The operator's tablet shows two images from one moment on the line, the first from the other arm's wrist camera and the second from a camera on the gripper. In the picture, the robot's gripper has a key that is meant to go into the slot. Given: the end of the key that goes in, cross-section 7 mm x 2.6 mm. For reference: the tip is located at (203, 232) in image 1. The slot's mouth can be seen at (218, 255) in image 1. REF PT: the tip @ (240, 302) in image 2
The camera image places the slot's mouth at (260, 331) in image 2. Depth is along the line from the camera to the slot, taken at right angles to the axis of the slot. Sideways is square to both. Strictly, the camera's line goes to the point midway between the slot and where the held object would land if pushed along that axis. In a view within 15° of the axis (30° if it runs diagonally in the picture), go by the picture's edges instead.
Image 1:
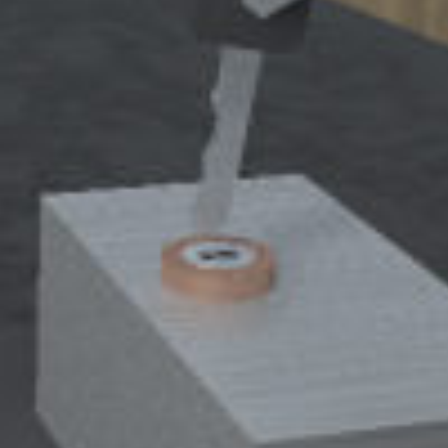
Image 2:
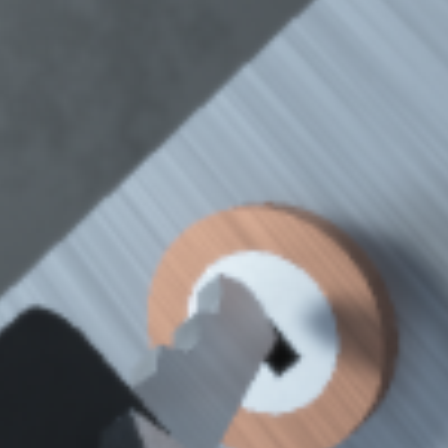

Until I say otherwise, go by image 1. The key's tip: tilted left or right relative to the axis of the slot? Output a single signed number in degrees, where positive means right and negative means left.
-9
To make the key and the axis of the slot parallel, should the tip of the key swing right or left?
right
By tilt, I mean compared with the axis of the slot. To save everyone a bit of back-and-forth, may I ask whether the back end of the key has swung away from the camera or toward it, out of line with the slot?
Away
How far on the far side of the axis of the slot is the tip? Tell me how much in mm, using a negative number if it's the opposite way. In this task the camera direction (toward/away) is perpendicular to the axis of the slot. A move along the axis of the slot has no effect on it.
0.7
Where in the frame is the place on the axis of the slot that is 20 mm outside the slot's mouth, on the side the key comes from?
(223, 146)
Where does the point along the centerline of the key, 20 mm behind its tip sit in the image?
(226, 122)
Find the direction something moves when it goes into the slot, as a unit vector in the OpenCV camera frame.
[-0.03, 0.98, 0.19]
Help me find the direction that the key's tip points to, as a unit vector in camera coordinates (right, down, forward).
[-0.19, 0.98, 0.09]
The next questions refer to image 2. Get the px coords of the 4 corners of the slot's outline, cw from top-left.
(219, 306), (243, 285), (302, 357), (277, 379)
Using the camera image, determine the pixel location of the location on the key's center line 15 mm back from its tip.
(204, 356)
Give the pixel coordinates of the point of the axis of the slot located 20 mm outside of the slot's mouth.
(172, 372)
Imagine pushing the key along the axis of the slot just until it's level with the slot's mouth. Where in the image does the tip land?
(255, 295)
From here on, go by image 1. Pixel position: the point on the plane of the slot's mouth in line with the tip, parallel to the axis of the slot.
(202, 253)
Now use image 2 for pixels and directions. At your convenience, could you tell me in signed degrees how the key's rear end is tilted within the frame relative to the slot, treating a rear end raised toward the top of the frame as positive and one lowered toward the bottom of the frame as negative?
-10°
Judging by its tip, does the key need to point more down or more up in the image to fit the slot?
down
